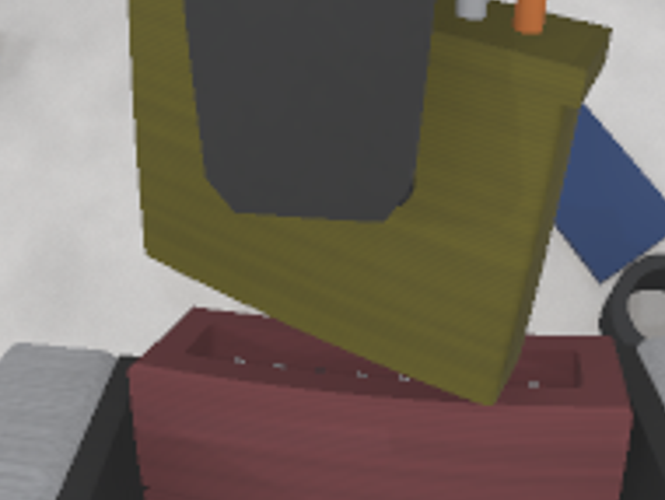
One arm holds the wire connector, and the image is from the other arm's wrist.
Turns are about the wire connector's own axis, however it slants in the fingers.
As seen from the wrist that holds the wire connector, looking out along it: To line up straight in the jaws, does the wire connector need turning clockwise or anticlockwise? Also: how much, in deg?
16.8° anticlockwise
